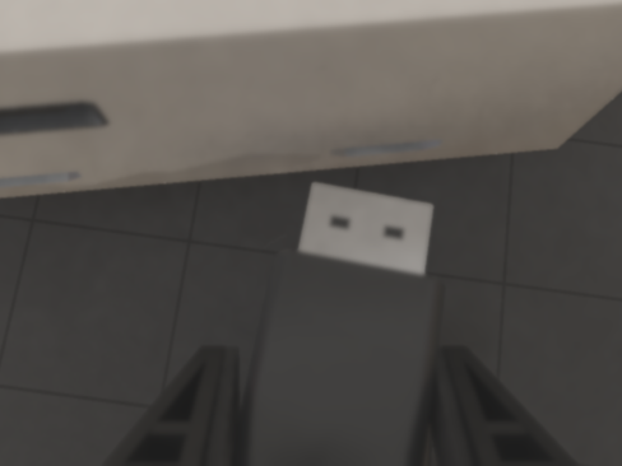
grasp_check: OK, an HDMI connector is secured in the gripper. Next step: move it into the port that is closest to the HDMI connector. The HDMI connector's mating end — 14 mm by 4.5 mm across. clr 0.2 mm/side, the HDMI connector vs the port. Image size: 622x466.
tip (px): (371, 199)
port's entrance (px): (385, 149)
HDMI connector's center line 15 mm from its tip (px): (349, 326)
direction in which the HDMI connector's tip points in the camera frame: [0.18, -0.87, 0.46]
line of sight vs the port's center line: 76°
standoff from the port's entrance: 7.8 mm
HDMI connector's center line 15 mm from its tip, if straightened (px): (386, 331)
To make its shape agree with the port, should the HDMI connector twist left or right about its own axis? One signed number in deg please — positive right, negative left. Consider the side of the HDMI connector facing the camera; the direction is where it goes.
0
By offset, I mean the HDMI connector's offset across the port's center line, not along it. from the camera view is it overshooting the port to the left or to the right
to the left
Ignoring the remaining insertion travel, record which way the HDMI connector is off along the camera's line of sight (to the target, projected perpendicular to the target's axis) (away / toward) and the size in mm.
Toward, 8.1 mm
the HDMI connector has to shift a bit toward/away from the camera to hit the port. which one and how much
away, 8.1 mm
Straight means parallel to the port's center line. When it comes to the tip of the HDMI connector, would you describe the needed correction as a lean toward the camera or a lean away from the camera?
Toward
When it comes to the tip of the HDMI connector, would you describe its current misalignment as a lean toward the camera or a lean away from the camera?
Away
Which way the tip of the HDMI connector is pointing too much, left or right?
It points too much to the right.
